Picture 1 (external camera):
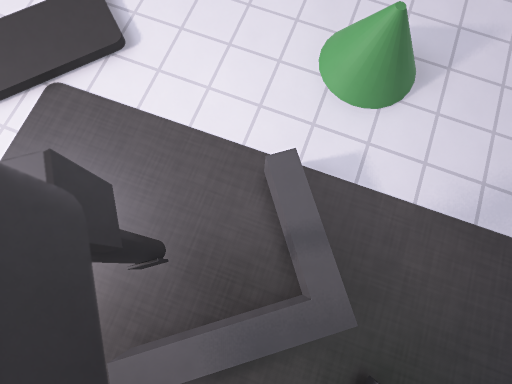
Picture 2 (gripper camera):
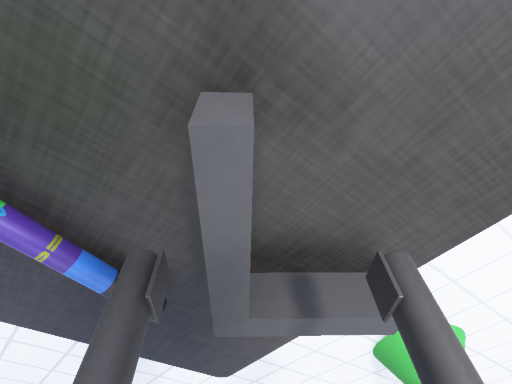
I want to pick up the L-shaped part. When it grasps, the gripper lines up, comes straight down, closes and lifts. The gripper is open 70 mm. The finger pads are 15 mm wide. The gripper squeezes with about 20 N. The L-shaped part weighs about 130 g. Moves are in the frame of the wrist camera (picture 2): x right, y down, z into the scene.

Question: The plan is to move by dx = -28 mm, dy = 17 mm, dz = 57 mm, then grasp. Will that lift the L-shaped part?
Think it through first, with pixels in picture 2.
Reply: Open fingertips: (148, 267) and (277, 267)
Their height above the table: 16 mm
Way in: clear.
The fingers overlap it by 15 mm from their tips.
Width at the pads: 20 mm
Once gripped, the pads press on it head-on.
Weight: about 130 g
Center of mass: (270, 268), 23 mm horizontally from the middle of where it's gripped
The pads can hold that.
Answer: Yes
